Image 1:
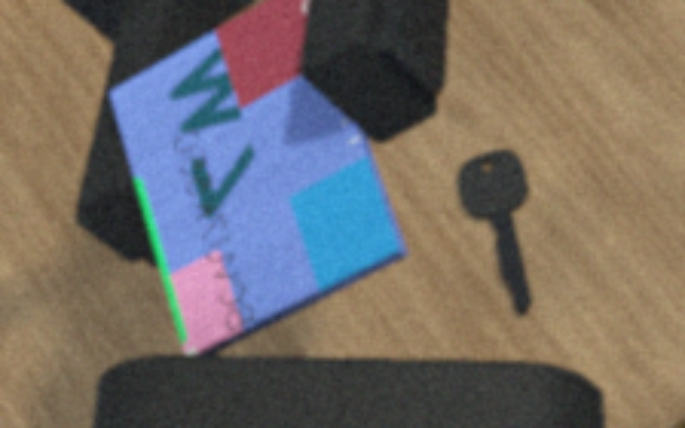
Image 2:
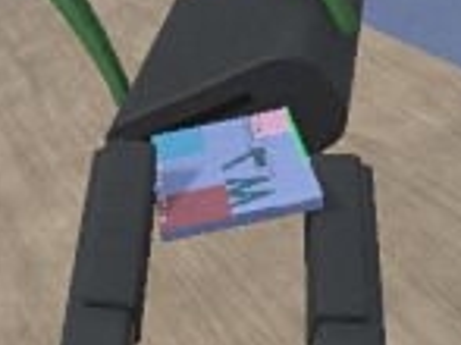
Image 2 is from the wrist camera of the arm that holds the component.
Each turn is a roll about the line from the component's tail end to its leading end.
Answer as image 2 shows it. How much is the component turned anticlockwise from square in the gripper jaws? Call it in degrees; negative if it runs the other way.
14
